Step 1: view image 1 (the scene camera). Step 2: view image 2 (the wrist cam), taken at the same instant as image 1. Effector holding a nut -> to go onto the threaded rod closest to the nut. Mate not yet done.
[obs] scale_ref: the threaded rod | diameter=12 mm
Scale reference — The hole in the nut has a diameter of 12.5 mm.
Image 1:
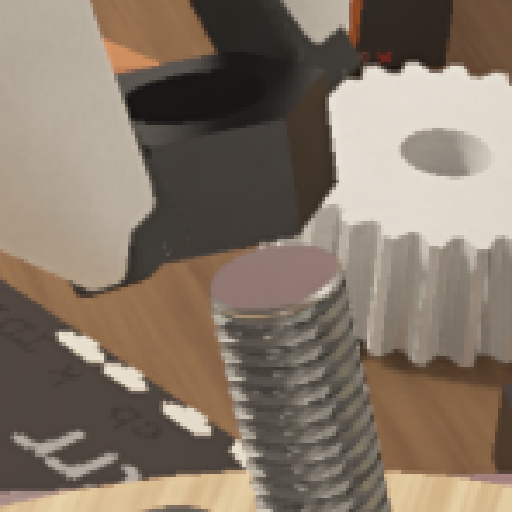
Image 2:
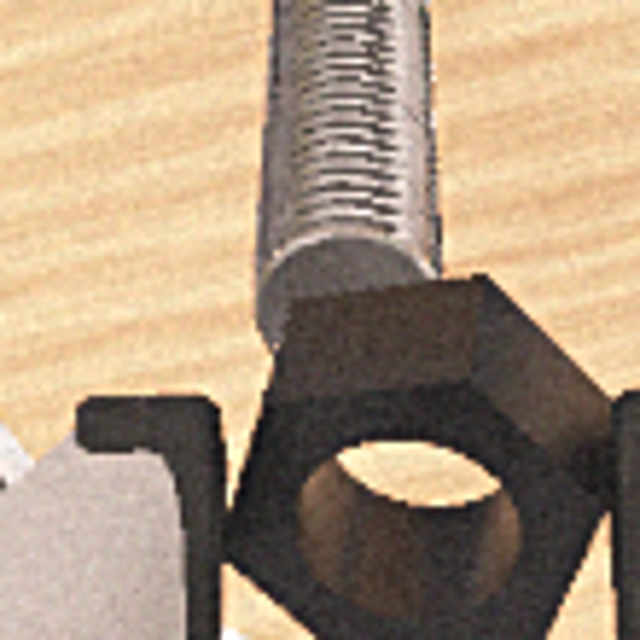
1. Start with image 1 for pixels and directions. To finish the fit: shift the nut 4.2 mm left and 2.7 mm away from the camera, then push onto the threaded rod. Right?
Not yet. That move goes the wrong way. Tilt the nut's rear end 4 degrees left and 7 degrees towards the camera, pivoting on its leading end. Shift the nut 4.2 mm right and 2.7 mm away from the camera. Then guide it straight on.
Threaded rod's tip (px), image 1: (274, 276)
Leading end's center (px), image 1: (209, 213)
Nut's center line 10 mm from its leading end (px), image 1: (193, 99)
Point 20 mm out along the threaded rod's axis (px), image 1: (229, 64)
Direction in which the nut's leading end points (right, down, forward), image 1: [0.15, 0.88, 0.45]
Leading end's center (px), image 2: (427, 421)
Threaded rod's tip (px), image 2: (348, 313)
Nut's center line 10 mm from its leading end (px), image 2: (407, 530)
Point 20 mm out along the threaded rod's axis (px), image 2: (347, 521)
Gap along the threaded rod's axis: 8.5 mm
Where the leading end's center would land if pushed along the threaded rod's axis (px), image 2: (424, 337)
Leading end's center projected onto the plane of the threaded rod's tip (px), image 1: (228, 302)
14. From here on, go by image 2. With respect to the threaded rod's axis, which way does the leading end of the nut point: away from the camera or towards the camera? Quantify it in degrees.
0 degrees
